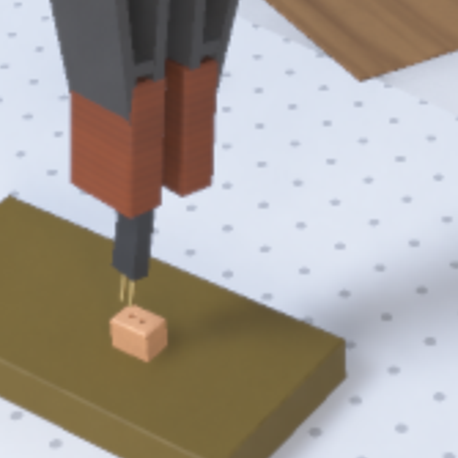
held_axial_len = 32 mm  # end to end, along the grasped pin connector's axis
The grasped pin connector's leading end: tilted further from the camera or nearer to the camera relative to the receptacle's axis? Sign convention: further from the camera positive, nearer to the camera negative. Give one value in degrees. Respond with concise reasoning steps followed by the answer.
Leading end at x=126, y=302
10 mm back along its center line: x=131, y=255
If it were straight, that would be at x=121, y=258
The difference has a component of 3.1 px further from the camera
At about 3.45 px/mm, that's 3.1 / 3.45 = 0.9 mm
Its top leans asin(0.9 / 10) = 5° that way, so its leading end points nearer to the camera
So: -5
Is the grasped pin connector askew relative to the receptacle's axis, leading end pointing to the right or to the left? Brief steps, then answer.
Leading end at x=126, y=302
10 mm back along its center line: x=131, y=255
If it were straight, that would be at x=121, y=258
The difference has a component of 9.7 px to the right
At about 5.69 px/mm, that's 9.7 / 5.69 = 1.7 mm
Its top leans asin(1.7 / 10) = 10° that way, so its leading end points to the left
So: Left
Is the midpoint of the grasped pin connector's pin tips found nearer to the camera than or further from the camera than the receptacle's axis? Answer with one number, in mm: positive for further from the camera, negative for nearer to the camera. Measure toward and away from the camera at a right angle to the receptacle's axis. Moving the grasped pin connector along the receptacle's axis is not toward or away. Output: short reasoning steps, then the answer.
Leading end at x=126, y=302, receptacle at x=137, y=318
Gap along the axis ≈ 5.2 mm
Pushed straight in, it lands at x=128, y=324
Its miss has a component of 5.3 px nearer to the camera
Scale that way ≈ 3.53 px/mm
Offset = 5.3 / 3.53 = 1.5 mm
So: -1.5
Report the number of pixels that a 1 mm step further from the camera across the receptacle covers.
3.5
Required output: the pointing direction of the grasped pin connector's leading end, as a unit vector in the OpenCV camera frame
[-0.14, 0.88, 0.46]
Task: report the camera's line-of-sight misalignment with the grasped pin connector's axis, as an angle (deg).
56 degrees
